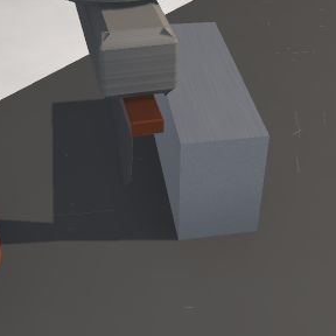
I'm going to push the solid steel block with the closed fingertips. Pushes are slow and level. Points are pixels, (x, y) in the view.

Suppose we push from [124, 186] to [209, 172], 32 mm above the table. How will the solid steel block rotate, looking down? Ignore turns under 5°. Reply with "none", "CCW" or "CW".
CCW
